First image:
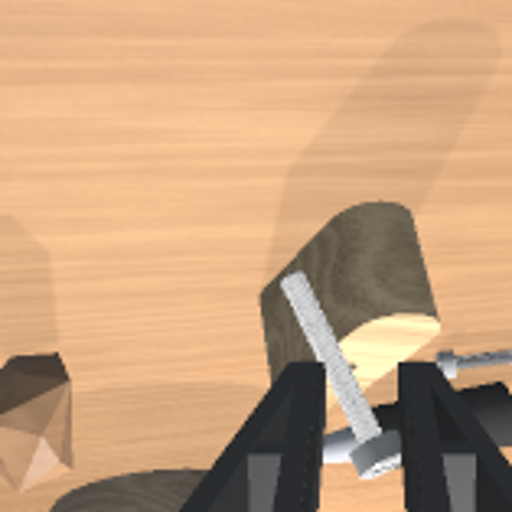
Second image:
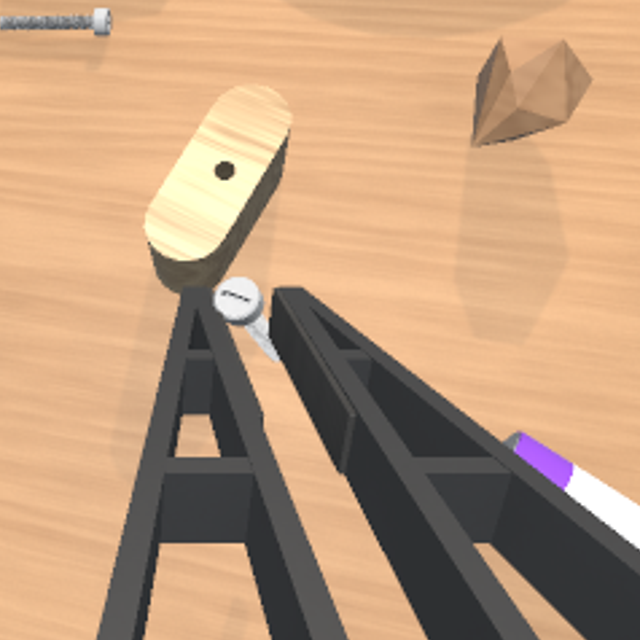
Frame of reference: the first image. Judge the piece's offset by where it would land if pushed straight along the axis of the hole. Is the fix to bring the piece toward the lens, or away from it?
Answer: Away from the lens, 42.3 mm.
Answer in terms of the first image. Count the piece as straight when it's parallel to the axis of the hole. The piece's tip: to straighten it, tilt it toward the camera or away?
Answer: Away, by 4°.
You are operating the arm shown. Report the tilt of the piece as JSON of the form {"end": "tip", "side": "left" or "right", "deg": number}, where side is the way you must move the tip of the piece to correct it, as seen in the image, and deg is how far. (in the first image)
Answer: {"end": "tip", "side": "right", "deg": 16}
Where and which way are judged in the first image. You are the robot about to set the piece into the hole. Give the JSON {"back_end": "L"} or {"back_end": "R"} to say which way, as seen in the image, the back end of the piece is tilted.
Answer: {"back_end": "R"}
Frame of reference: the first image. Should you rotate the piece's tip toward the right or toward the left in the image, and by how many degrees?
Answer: Toward the right, 16°
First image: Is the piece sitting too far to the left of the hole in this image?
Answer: Yes
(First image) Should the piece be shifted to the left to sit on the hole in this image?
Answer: No
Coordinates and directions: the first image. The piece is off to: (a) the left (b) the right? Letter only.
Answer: a
